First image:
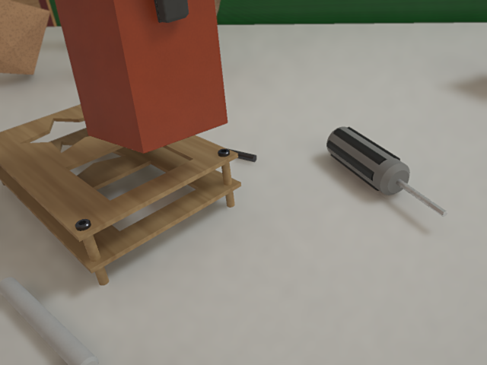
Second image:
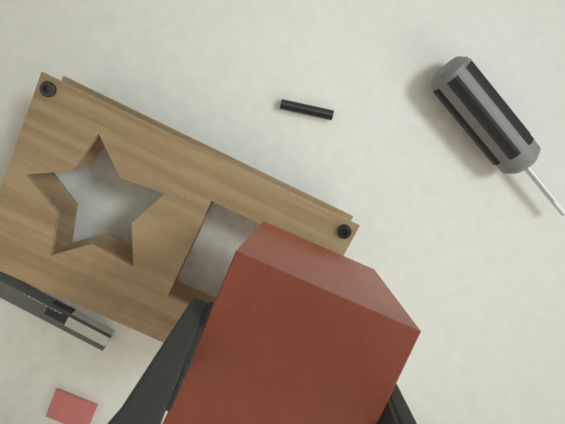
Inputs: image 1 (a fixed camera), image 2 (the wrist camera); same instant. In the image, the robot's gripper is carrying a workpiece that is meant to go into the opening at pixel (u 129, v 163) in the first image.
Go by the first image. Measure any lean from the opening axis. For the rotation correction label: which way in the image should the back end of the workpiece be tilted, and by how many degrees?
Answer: Left, 3°

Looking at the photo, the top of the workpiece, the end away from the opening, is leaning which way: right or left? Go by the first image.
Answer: right

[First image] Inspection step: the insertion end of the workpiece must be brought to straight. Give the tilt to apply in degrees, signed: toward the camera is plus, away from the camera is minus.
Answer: -8°

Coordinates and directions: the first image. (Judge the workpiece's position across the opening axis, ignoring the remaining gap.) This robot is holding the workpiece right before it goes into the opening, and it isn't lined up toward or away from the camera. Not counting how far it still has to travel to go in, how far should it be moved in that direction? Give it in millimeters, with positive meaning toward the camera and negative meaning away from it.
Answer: -19 mm

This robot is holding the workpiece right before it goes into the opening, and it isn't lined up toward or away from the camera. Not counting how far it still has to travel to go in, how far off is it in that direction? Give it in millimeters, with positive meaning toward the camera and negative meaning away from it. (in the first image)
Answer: +19 mm

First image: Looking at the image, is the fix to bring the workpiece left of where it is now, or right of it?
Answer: The fix is to bring it left.

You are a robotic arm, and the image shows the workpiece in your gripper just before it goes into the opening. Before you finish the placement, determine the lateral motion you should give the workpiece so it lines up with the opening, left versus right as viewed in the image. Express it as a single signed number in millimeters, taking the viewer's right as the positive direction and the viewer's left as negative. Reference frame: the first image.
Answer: -19 mm
